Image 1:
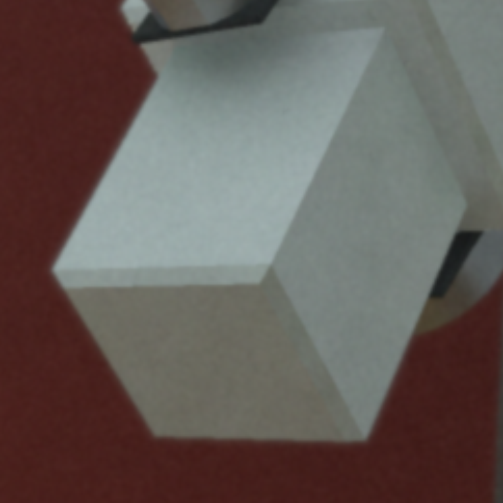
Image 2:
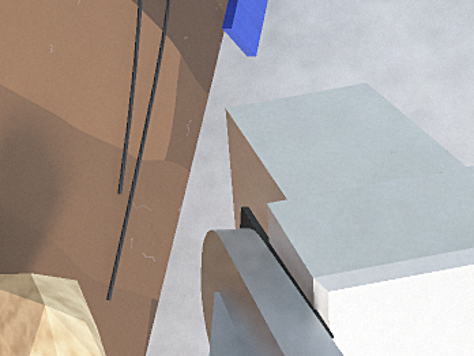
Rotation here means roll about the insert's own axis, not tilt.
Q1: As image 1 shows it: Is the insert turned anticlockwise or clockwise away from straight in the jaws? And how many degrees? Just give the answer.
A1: 9° clockwise

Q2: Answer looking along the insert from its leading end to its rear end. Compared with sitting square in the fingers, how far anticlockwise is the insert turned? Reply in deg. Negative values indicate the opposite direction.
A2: -9
